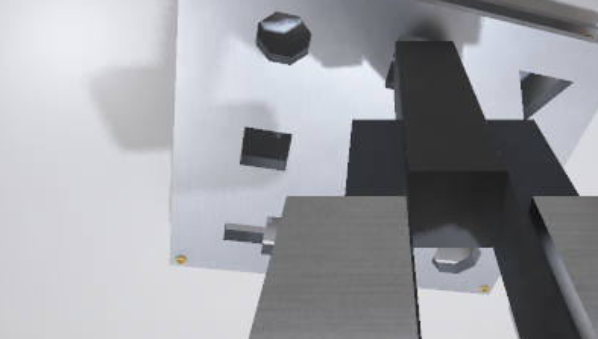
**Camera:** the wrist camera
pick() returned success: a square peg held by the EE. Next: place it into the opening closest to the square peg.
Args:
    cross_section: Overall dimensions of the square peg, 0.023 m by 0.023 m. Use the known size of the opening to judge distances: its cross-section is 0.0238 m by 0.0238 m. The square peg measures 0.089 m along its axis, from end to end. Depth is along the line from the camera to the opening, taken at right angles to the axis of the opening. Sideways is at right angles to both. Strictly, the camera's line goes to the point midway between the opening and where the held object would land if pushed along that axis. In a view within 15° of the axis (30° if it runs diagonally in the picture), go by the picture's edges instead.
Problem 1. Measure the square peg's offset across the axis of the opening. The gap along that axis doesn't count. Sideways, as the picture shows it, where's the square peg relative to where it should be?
Too far right

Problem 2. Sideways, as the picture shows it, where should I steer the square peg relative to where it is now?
Further left

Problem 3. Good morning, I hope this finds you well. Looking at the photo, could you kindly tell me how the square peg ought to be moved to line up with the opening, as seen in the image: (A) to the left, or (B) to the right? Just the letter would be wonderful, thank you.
A

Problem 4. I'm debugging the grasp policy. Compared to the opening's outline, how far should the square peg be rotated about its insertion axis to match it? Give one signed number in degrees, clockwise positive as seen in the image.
15°

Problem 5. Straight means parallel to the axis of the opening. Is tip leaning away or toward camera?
away

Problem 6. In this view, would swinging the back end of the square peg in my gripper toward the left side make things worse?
Yes

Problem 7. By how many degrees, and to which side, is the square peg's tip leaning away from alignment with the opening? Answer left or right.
4 degrees, right

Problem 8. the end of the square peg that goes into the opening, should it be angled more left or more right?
left
